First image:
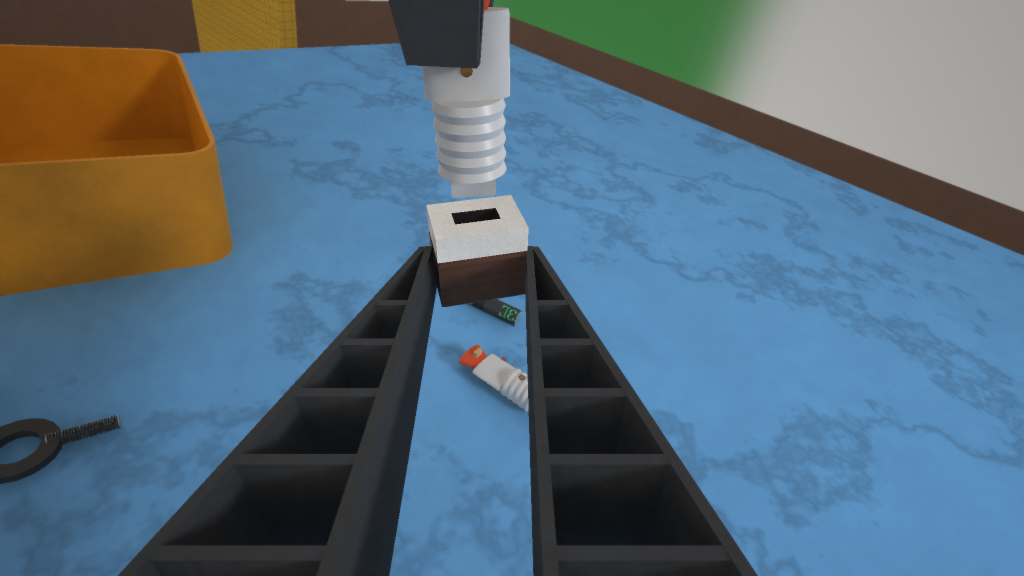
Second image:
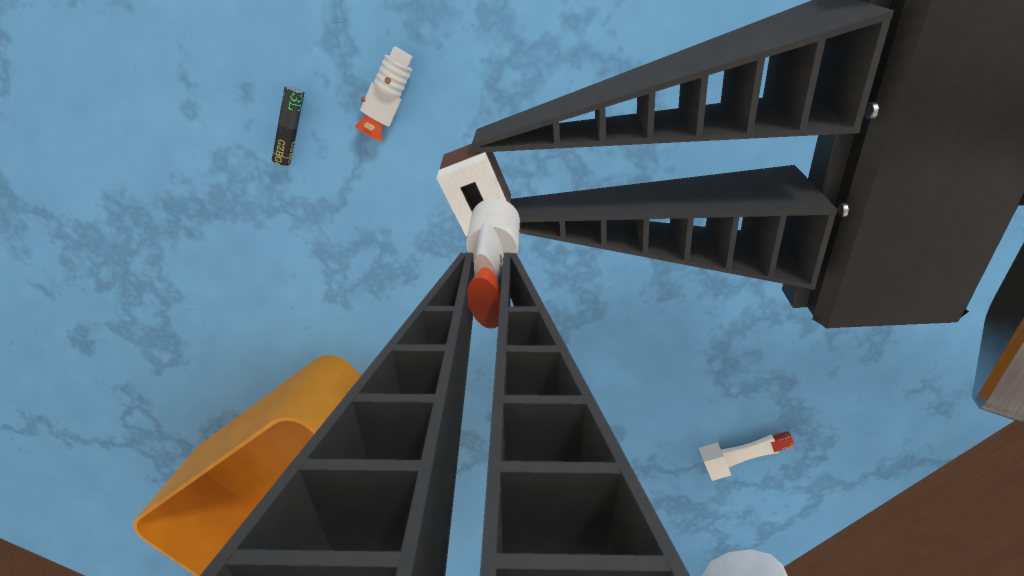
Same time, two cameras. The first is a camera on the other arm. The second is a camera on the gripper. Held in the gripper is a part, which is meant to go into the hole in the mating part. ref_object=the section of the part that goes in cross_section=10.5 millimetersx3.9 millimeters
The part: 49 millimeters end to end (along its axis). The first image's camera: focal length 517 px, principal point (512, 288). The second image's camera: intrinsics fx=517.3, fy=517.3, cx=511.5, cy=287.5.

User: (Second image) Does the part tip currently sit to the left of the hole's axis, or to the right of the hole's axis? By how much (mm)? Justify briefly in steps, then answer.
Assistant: Tip at (496, 211), hole at (474, 199)
Gap along the axis ≈ 11.2 mm
Pushed straight in, it lands at (497, 196)
Its miss has a component of 22.2 px to the right
Scale that way ≈ 2.89 px/mm
Offset = 22.2 / 2.89 = 7.7 mm
So: 7.7 mm right
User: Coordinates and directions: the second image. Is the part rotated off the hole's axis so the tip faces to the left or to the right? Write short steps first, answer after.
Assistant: Tip at (496, 211)
30 mm back along its center line: (490, 262)
If it were straight, that would be at (493, 259)
The difference has a component of 3.2 px to the left
At about 3.56 px/mm, that's 3.2 / 3.56 = 0.9 mm
Its rear end leans asin(0.9 / 30) = 2° that way, so its tip points to the right
So: Right
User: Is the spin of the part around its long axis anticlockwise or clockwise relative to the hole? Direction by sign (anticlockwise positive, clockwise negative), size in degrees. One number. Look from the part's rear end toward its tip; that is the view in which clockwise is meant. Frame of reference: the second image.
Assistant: -10
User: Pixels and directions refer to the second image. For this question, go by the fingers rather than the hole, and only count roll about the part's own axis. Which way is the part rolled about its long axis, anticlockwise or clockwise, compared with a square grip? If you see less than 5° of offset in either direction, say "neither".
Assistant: Anticlockwise
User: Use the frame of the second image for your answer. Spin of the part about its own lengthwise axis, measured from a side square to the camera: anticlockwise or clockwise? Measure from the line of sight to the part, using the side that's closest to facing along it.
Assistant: Anticlockwise
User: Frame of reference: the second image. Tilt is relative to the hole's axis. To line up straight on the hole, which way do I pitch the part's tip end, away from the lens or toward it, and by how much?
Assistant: Away from the lens, 2°
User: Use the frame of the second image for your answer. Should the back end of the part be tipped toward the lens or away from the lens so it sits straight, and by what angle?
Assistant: Toward the lens, 2°
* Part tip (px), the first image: (473, 193)
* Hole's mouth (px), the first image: (475, 215)
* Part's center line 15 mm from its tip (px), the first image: (470, 132)
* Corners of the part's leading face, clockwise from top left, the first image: (453, 190), (493, 188), (494, 195), (453, 197)
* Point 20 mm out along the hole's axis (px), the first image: (473, 144)
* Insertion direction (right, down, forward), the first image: [-0.02, 0.77, 0.63]
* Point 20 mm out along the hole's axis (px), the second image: (471, 227)
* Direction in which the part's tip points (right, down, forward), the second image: [0.03, -0.60, 0.80]
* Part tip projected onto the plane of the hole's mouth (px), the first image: (475, 232)
